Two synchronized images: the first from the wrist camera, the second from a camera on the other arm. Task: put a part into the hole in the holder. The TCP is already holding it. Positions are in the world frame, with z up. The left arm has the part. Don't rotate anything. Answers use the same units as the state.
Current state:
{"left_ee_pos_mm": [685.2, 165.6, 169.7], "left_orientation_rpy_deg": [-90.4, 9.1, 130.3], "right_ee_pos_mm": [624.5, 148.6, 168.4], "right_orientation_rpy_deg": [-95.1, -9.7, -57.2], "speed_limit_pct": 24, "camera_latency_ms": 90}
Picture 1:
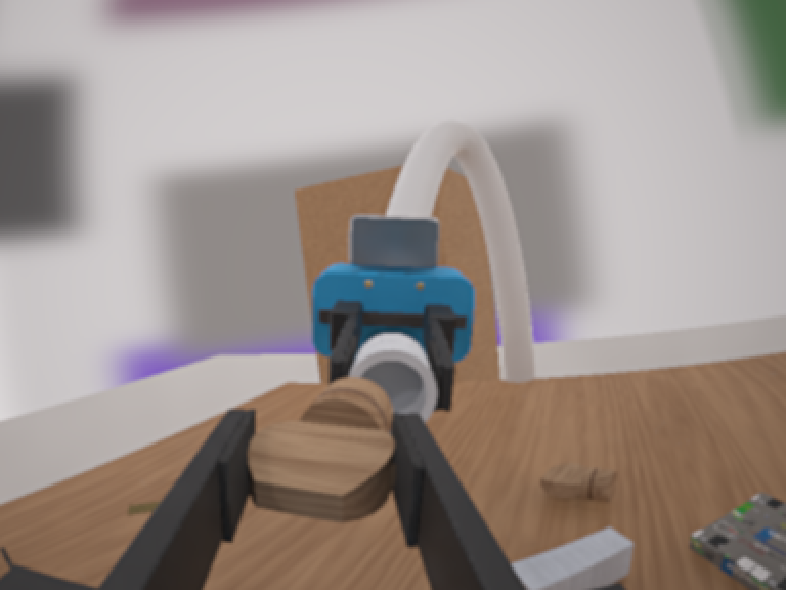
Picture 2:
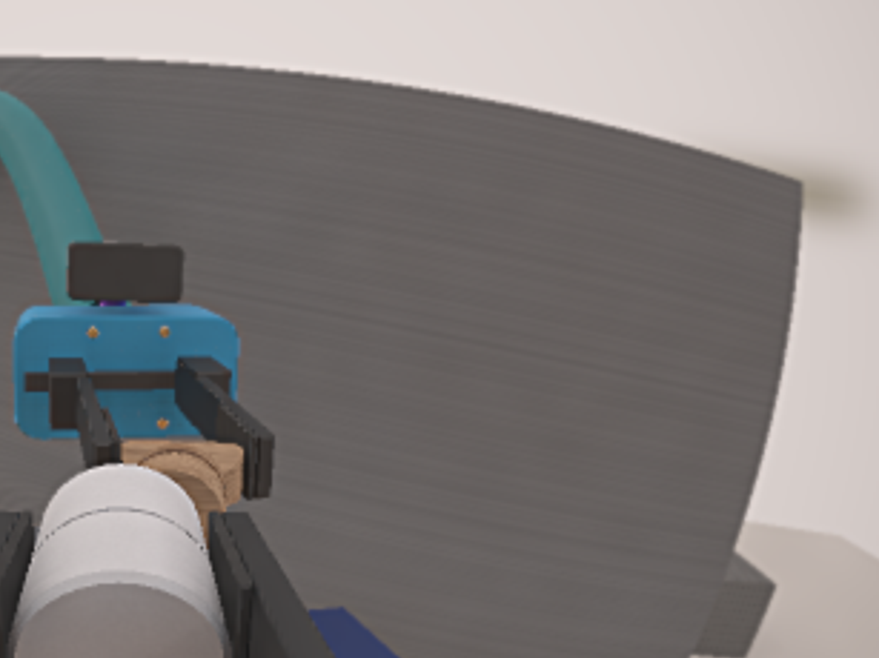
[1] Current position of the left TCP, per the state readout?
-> [685.2, 165.6, 169.7]
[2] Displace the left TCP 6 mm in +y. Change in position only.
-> [0.0, 6.0, 0.0]
